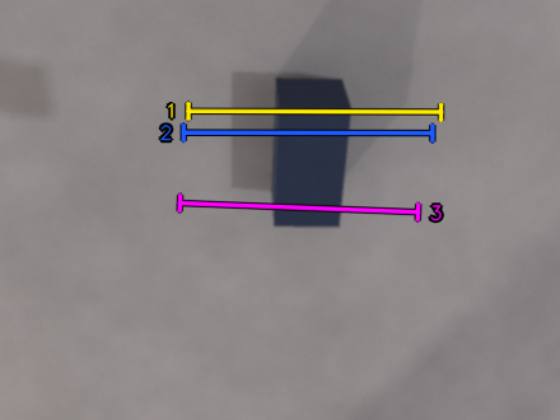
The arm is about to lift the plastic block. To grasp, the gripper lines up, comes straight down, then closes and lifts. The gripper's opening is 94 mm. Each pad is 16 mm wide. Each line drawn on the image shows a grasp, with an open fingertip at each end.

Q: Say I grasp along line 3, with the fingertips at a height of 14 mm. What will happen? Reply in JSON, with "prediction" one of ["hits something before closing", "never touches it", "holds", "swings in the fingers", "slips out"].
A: {"prediction": "holds"}
